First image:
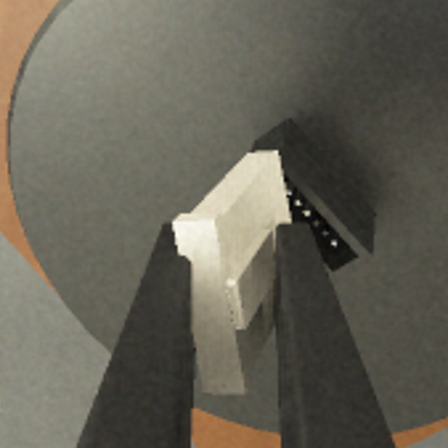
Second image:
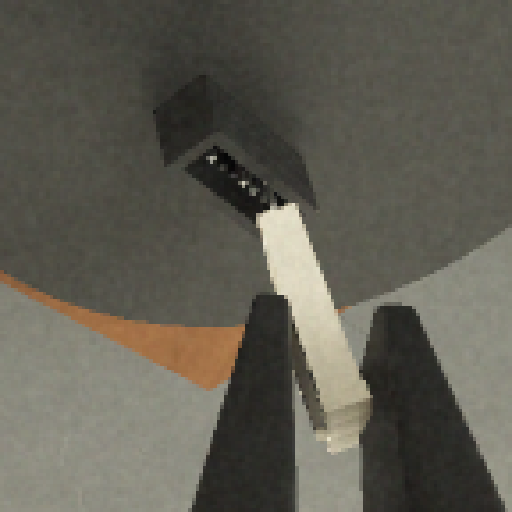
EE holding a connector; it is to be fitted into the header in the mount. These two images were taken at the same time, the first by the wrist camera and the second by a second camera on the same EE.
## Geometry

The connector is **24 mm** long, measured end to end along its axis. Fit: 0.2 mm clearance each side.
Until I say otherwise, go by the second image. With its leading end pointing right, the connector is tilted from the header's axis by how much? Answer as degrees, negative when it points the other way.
-4
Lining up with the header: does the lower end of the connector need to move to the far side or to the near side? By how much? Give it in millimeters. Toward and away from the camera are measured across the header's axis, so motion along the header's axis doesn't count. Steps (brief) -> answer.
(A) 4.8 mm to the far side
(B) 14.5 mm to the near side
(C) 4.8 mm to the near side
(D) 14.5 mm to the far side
The second image: leading end at (281, 239), header at (246, 193)
The first image: leading end at (275, 212), header at (305, 220)
Let g be the gap along the axis, d the offset away from the second image's camera, and s the offset to the right in the second image
s ≈ 2.6 mm
In the second image it looks 6.3 mm out along the axis: 0.74 g + 0.67 d - 0.01 s = 6.3
In the first image it looks 0.1 mm out along the axis: 0.63 g - 0.71 d + 0.32 s = 0.1
Solving: g = 4.2 mm, d = 4.8 mm
Final answer: C
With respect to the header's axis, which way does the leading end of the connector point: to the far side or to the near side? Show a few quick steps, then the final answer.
Leading end at (281, 239)
20 mm back along its center line: (337, 394)
If it were straight, that would be at (320, 380)
The difference has a component of 23.3 px to the far side
At about 4.73 px/mm, that's 23.3 / 4.73 = 4.9 mm
Its back end leans asin(4.9 / 20) = 14° that way, so its leading end points to the near side
Final answer: Near side
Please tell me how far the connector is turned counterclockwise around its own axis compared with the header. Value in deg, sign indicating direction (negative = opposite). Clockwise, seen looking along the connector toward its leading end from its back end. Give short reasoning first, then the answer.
Across its leading end, its midline runs from (263, 245) to (299, 233)
Matched to the header, that would run from (266, 248) to (296, 230)
So it's rolled about 28° clockwise
Final answer: -28
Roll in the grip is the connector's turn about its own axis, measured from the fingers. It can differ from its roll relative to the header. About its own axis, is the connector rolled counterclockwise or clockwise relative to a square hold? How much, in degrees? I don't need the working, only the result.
11° counterclockwise
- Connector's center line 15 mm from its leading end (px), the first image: (237, 265)
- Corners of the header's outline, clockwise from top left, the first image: (253, 183), (278, 166), (359, 256), (332, 272)
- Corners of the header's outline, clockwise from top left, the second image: (182, 169), (215, 144), (305, 215), (272, 236)
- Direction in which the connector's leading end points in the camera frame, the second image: [-0.29, -0.88, 0.39]
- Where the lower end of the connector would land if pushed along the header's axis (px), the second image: (274, 213)
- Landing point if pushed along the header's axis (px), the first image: (280, 192)
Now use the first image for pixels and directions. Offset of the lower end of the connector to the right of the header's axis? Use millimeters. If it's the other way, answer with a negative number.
-4.4
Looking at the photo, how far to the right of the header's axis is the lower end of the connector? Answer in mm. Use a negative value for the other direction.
-4.4
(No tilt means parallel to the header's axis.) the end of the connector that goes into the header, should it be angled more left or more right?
left
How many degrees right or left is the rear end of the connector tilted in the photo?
10° left.
